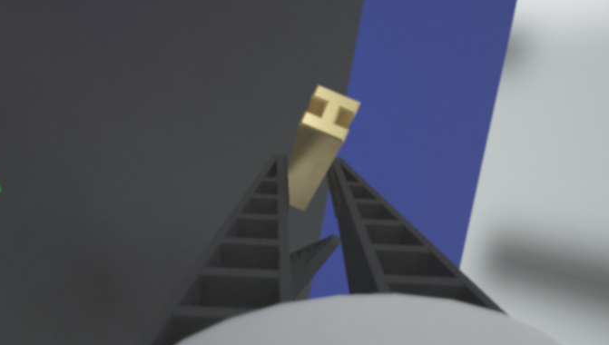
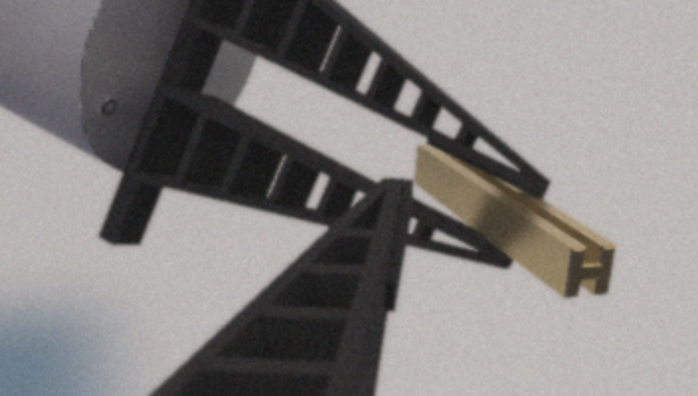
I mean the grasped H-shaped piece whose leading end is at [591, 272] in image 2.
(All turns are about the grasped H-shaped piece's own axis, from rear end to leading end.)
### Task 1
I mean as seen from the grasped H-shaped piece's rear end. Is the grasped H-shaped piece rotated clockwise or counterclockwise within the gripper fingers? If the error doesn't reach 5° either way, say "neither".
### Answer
clockwise
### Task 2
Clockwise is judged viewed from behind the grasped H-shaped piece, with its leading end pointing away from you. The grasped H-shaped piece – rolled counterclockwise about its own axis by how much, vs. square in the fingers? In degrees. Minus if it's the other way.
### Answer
-21.4
